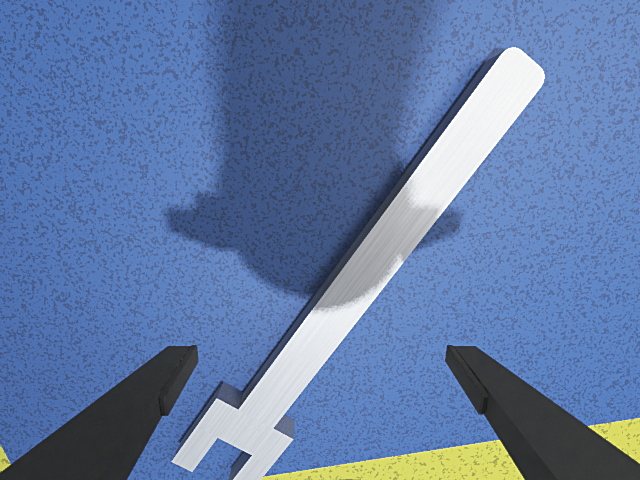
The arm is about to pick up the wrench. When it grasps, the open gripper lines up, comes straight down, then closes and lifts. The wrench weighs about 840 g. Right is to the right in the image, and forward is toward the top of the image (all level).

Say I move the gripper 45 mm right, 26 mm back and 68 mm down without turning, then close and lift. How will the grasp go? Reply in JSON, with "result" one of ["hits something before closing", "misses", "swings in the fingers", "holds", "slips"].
{"result": "hits something before closing"}
